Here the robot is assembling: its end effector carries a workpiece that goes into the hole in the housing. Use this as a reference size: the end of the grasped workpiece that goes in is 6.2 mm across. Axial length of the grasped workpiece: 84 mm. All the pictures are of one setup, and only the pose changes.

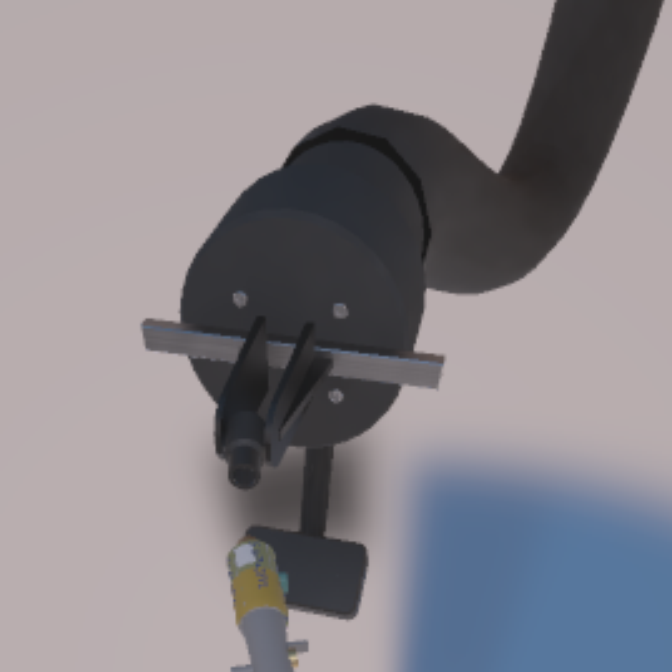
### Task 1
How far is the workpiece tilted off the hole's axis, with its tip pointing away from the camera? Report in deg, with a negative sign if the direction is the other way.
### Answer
8
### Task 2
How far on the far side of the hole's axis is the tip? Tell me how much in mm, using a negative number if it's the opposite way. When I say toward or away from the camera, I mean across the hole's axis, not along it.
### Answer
3.2
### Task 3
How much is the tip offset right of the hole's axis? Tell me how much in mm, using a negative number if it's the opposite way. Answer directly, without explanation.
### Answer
2.0
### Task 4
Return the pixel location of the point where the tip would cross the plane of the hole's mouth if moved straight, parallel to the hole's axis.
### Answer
(250, 486)

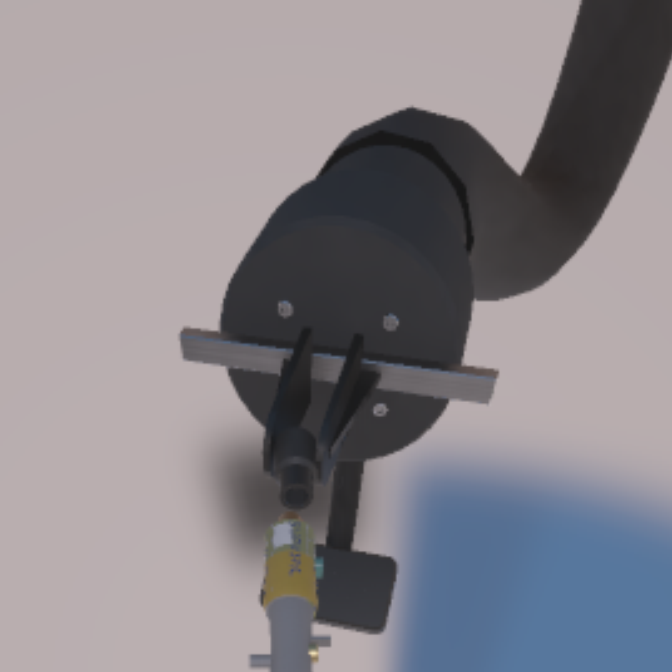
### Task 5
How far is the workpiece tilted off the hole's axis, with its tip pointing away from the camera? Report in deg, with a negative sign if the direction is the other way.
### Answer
0
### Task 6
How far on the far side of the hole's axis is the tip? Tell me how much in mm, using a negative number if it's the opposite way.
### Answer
-1.7
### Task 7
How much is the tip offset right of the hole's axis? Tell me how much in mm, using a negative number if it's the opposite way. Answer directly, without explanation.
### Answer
-1.7
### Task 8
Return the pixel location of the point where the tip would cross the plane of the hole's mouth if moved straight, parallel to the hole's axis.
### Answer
(289, 491)

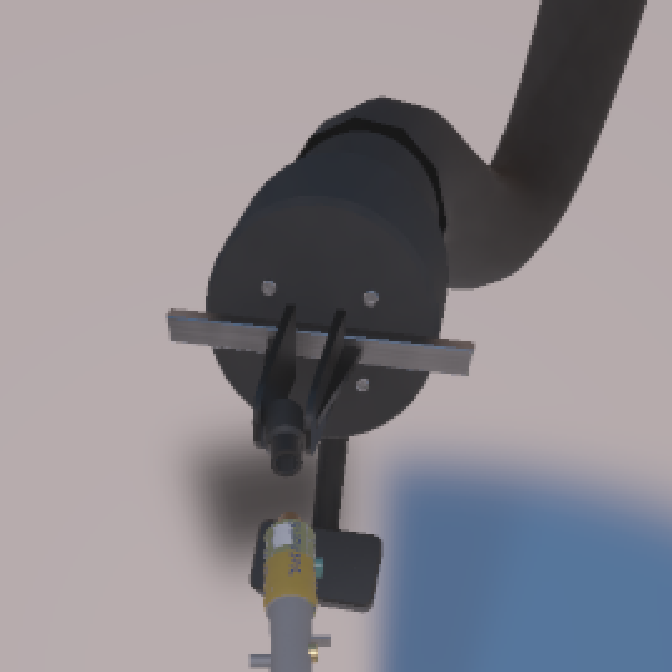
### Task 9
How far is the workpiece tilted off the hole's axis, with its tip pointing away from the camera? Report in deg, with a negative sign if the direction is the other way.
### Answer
0
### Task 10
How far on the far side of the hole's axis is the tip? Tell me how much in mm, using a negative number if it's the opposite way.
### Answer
-1.4
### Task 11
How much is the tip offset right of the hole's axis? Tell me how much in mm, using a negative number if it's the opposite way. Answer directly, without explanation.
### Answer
0.0
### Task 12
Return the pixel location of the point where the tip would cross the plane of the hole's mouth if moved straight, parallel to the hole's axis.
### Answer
(286, 459)

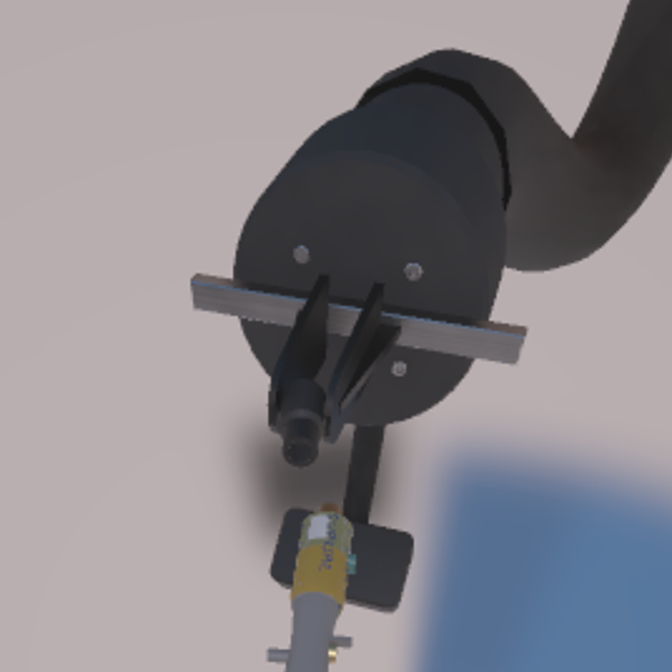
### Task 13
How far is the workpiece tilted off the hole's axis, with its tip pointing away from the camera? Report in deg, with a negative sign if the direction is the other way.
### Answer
-2
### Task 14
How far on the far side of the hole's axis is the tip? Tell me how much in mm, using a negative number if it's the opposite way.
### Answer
8.1
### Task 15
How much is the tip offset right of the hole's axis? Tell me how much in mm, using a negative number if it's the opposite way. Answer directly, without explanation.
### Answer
8.5
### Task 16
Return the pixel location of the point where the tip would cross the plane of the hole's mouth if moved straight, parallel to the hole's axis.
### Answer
(331, 478)

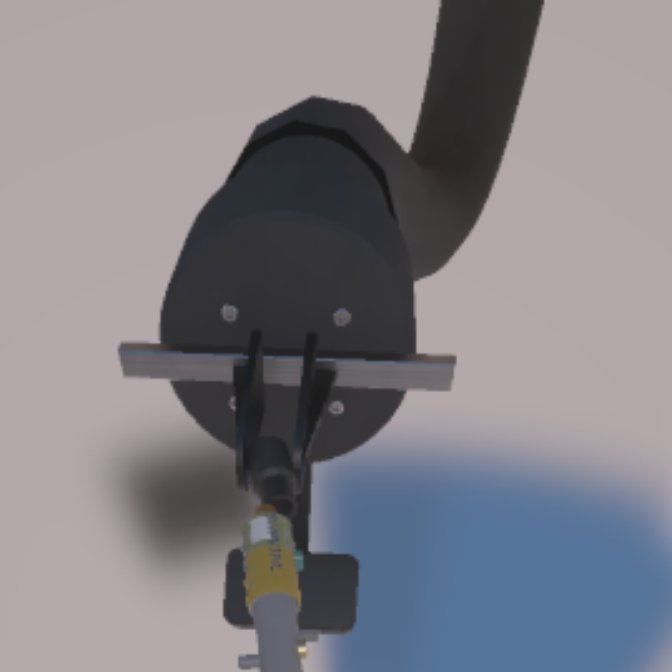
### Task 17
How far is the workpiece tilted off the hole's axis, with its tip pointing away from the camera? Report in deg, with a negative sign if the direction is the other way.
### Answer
-2
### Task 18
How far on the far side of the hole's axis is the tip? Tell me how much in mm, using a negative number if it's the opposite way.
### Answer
-0.8
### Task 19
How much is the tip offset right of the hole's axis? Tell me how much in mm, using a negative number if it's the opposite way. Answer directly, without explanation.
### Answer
-4.2
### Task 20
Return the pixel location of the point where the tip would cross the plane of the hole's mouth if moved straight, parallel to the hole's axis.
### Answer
(264, 510)

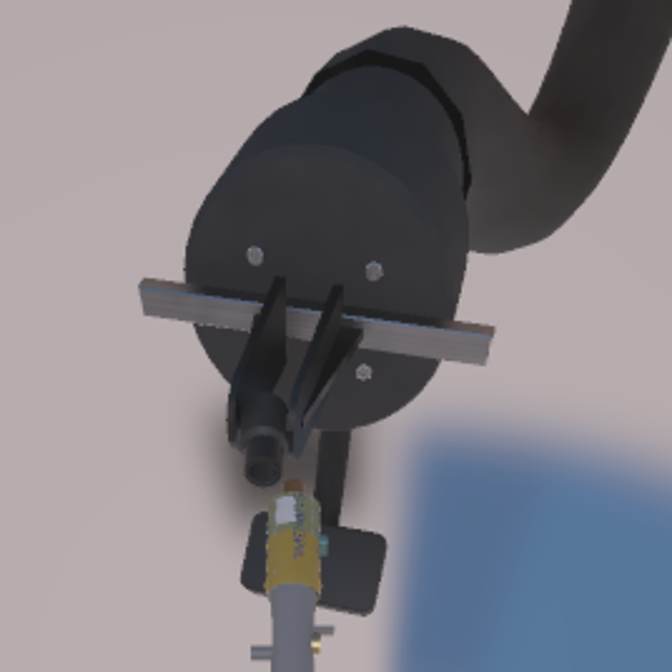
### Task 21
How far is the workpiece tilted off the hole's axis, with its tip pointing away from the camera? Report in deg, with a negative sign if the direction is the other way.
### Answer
-8
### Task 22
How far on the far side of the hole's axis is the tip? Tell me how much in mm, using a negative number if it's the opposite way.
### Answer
3.7
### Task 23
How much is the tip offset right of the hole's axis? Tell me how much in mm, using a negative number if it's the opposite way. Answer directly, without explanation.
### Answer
7.6
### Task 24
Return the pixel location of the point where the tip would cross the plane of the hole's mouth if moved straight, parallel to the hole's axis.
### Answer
(293, 484)

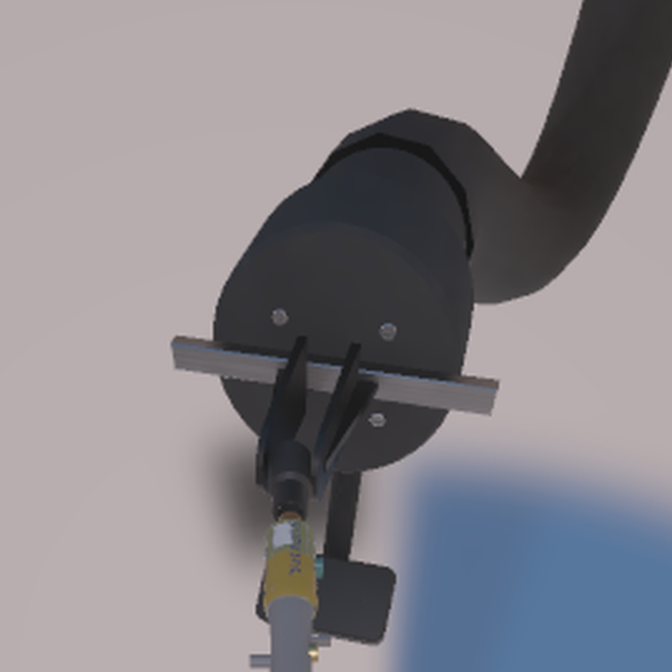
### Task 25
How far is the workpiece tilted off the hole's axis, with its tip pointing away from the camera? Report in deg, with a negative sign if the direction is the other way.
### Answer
0
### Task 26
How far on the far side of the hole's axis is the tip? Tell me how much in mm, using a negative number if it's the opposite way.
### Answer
0.0
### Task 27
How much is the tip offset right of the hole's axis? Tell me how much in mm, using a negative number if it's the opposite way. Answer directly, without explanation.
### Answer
0.0
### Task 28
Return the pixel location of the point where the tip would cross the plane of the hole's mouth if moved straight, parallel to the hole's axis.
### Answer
(290, 513)

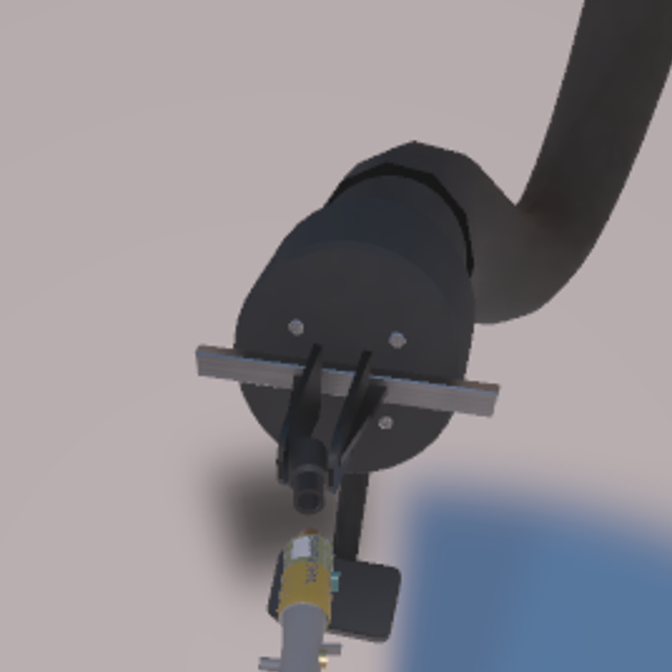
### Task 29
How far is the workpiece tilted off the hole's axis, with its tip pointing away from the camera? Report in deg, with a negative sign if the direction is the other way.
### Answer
3
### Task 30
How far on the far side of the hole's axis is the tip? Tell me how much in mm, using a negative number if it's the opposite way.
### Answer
-2.3
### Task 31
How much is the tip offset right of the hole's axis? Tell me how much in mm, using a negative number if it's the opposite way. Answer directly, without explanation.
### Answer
0.1
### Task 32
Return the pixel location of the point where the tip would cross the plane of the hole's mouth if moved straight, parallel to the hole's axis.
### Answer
(309, 495)
